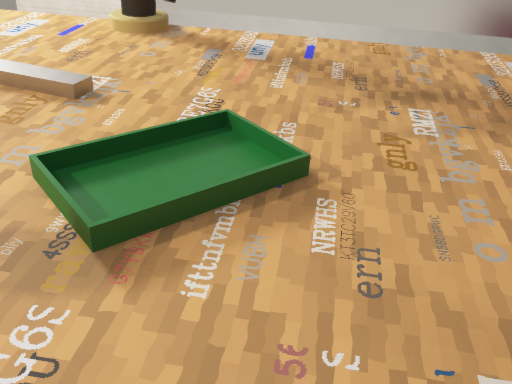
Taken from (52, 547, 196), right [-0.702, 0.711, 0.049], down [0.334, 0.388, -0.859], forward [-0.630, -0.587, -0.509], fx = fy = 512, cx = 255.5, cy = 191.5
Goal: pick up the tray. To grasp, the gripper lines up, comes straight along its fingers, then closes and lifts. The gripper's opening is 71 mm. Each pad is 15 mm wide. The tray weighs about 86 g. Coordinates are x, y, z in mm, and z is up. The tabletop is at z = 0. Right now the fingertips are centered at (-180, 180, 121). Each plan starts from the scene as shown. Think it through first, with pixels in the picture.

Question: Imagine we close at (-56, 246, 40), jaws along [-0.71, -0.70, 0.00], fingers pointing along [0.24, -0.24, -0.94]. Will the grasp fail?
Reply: Open fingertips: (0, 189) and (44, 137)
Their height above the table: 40 mm
Way in: clear.
Between the pads: nothing. They close 21 mm short of it.
Answer: Yes.

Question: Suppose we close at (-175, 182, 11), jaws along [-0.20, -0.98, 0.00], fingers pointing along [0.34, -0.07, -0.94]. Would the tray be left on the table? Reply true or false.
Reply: Open fingertips: (116, 112) and (148, 141)
Their height above the table: 11 mm
Way in: clear.
The fingers overlap it by 11 mm from their tips.
Width at the pads: 3 mm
Once gripped, the pads press on it head-on.
Weight: about 86 g
Center of mass: (174, 170)
The pads can hold that.
Answer: false
